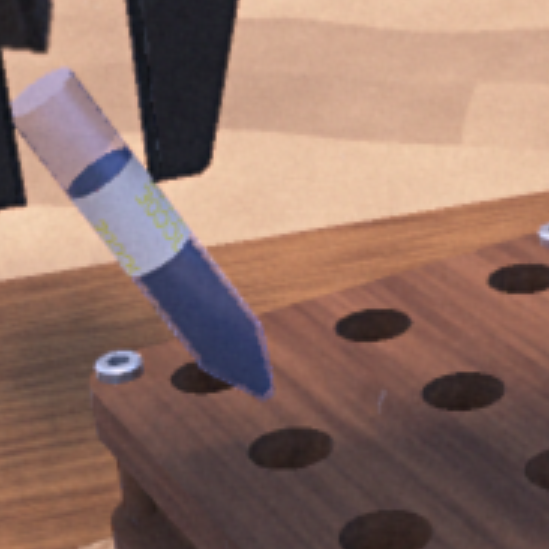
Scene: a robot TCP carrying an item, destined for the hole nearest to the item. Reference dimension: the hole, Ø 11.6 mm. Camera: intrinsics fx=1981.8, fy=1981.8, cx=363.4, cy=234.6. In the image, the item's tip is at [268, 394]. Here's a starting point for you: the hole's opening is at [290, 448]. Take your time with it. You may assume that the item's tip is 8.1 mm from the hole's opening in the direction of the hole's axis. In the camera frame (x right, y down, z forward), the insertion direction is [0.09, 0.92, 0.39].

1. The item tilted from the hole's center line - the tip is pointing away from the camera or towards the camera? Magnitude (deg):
Away, 4 deg
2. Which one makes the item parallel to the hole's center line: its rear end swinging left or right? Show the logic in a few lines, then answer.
Tip at [268, 394]
50 mm back along its center line: [43, 98]
If it were straight, that would be at [224, 27]
The difference has a component of 187.9 px left
At about 8.33 px/mm, that's 187.9 / 8.33 = 22.6 mm
Its rear end leans asin(22.6 / 50) = 27° that way, so its tip points right
Final answer: Right
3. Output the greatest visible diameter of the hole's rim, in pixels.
87 px
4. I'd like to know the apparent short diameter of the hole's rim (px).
42 px
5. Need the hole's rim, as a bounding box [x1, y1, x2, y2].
[247, 427, 333, 470]
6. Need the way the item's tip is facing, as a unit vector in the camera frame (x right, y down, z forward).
[0.52, 0.74, 0.42]
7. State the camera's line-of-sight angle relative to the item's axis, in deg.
63 deg
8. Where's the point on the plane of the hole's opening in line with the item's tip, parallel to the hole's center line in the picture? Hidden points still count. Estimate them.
[274, 448]
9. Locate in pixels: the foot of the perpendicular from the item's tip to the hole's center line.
[284, 393]
